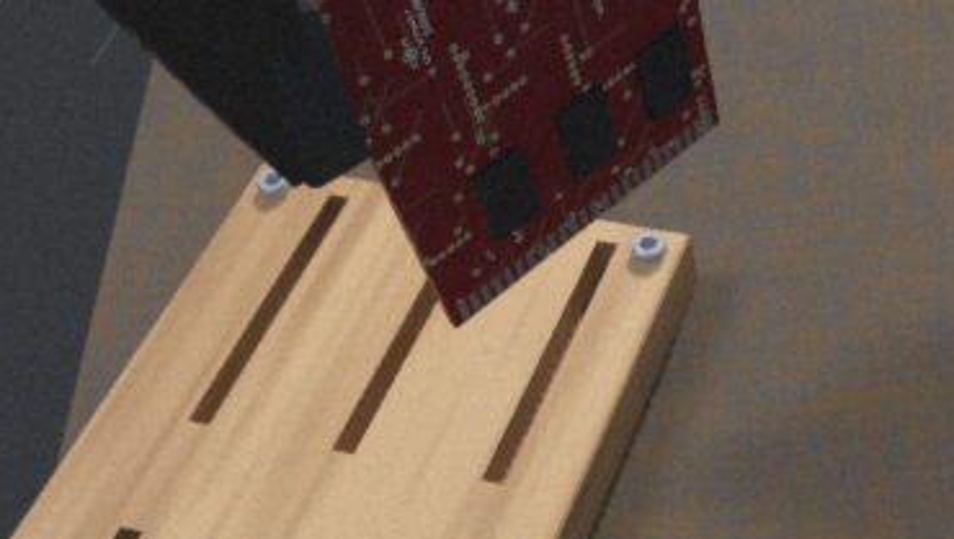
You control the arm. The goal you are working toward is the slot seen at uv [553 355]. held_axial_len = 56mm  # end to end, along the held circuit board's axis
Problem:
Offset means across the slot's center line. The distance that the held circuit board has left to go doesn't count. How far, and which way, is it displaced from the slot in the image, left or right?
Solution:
10.0 mm right

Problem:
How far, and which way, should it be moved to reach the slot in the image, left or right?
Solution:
10.0 mm left

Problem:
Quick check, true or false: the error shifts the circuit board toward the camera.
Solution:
True

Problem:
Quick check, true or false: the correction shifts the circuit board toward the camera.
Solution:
False

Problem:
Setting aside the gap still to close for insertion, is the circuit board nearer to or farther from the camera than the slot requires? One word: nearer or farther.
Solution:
nearer

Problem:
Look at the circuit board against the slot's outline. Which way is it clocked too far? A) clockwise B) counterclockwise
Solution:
A

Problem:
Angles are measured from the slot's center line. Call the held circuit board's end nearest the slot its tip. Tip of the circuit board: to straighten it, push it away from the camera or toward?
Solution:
Toward

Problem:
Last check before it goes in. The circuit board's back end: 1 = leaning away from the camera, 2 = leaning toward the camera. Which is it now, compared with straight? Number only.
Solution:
2

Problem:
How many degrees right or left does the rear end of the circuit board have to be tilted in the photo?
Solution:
4° right.
